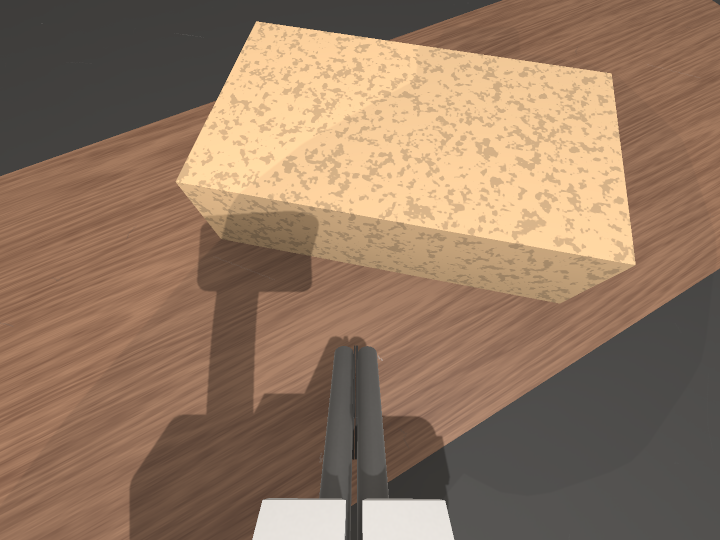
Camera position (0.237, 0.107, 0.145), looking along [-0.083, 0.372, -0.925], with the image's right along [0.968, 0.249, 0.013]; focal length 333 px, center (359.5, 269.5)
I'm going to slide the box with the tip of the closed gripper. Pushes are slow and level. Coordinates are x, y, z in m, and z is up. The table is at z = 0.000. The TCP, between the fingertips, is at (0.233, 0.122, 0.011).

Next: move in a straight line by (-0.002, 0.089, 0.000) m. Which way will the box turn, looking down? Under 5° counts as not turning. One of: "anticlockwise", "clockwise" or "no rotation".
no rotation
